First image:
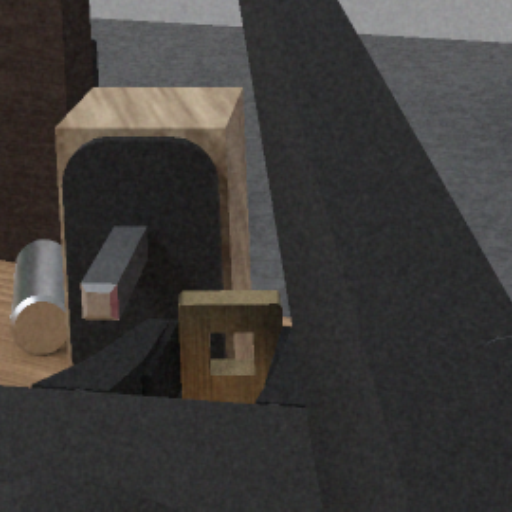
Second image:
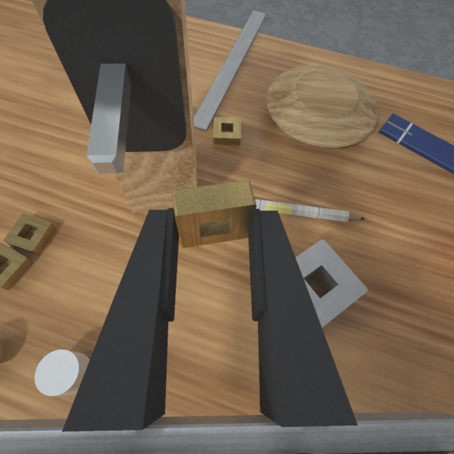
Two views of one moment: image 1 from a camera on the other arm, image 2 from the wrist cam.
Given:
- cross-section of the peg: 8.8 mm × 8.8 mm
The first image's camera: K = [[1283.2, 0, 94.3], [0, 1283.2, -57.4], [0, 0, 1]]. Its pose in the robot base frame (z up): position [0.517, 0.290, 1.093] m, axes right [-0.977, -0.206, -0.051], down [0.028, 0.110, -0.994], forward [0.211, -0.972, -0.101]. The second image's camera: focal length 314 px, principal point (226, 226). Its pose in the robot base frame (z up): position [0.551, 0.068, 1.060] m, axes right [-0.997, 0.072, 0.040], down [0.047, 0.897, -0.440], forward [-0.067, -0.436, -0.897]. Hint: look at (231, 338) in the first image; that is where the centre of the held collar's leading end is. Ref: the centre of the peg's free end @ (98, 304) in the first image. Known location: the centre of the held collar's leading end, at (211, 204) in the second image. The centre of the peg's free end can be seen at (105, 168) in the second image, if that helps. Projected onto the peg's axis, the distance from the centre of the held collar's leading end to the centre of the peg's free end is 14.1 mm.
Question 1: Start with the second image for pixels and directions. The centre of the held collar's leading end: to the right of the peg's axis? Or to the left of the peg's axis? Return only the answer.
right

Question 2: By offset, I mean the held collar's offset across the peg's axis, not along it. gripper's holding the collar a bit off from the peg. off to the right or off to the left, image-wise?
to the right

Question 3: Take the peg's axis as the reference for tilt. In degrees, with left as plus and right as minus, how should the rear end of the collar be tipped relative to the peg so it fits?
+6.4°
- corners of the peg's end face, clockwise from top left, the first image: (86, 292), (109, 292), (110, 316), (87, 315)
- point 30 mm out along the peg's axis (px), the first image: (69, 358)
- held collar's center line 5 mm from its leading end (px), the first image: (231, 347)
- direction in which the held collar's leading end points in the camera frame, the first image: [0.09, -0.10, 0.99]
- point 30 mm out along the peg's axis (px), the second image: (94, 258)
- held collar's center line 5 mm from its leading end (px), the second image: (214, 218)
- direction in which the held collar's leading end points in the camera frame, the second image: [-0.18, -0.89, 0.43]
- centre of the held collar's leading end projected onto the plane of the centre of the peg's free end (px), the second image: (209, 166)
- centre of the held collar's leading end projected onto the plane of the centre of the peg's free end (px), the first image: (237, 313)
